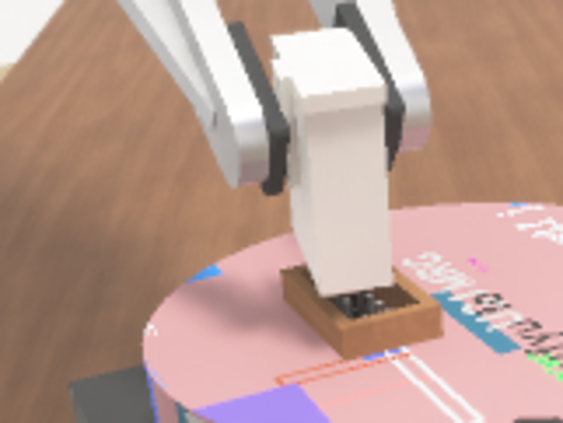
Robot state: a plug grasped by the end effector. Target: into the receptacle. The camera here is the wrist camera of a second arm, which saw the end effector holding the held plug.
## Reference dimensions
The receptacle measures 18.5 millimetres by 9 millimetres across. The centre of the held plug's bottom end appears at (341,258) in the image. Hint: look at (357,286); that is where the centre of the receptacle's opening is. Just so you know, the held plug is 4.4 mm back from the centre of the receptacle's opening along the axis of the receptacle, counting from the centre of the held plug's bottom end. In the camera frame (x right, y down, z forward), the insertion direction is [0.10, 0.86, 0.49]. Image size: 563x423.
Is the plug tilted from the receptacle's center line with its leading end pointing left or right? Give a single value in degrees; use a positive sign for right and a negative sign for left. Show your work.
Leading end at (341,258)
20 mm back along its center line: (328,97)
If it were straight, that would be at (323,91)
The difference has a component of 5.0 px right
At about 8.9 px/mm, that's 5.0 / 8.9 = 0.6 mm
Its top leans asin(0.6 / 20) = 2° that way, so its leading end points left
Answer: -2

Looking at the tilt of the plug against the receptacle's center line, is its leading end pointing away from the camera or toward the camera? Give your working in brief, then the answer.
If it were straight, the plug would be seen about 69° from end-on
It's seen about 63° from end-on
Its top leans 69 - 63 = 6° toward the camera, so its leading end points away from the camera
Answer: away

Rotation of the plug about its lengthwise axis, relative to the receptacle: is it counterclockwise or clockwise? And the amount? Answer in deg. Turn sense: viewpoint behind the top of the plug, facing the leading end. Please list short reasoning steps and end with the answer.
Across its leading end, its midline runs from (306,263) to (375,252)
Matched to the receptacle, that would run from (308,266) to (374,250)
So it's rolled about 10° clockwise
Answer: clockwise, 10°

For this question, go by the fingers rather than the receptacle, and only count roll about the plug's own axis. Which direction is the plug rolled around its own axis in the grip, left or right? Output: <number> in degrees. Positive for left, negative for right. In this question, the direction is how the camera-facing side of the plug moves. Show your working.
Across its leading end, its midline runs from (306,263) to (375,252)
Square in the fingers, that would run from (308,266) to (374,250)
So it's rolled about 10° left
Answer: +10
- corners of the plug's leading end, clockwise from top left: (293,231), (359,221), (393,286), (321,298)
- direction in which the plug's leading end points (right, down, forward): [0.07, 0.81, 0.58]
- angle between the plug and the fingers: 62°
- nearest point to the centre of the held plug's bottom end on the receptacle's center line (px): (353,252)
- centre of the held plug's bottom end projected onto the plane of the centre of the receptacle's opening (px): (345,292)
